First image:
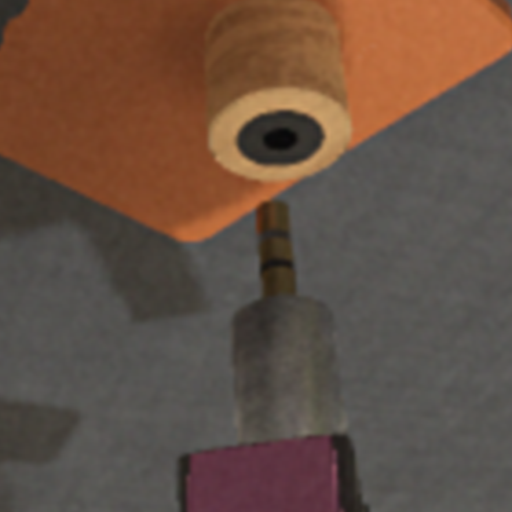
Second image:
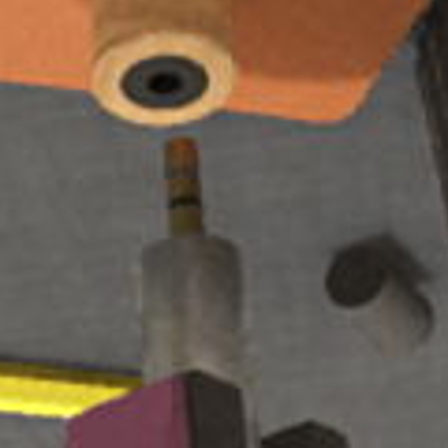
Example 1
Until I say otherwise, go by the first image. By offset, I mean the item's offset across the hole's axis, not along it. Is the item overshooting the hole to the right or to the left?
left
